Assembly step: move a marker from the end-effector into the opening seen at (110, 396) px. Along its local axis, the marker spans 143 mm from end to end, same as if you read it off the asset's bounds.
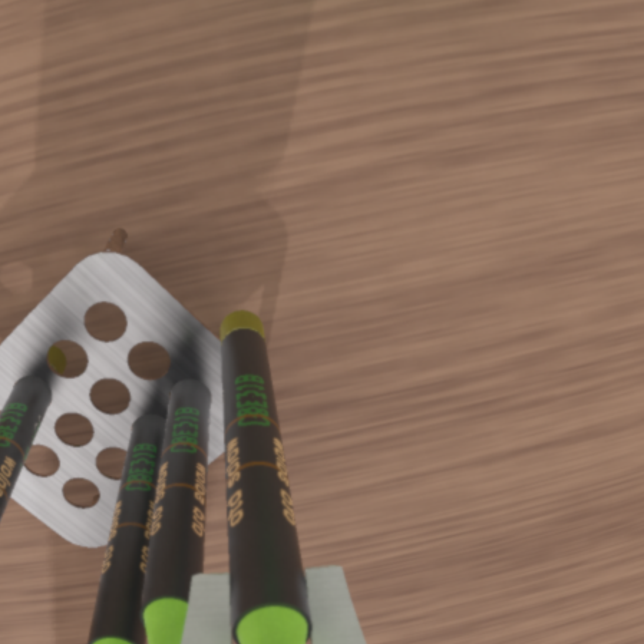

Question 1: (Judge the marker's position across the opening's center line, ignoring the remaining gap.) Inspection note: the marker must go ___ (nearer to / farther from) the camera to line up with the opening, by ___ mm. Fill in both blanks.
Farther from, 30 mm
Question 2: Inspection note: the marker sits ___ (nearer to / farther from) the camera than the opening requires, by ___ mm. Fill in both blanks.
Nearer to, 30 mm
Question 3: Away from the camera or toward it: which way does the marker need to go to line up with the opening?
away
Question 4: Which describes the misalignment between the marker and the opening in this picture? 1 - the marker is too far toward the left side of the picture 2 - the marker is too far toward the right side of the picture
2
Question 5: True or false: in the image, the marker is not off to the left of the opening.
True
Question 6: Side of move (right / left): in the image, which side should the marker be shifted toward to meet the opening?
Left
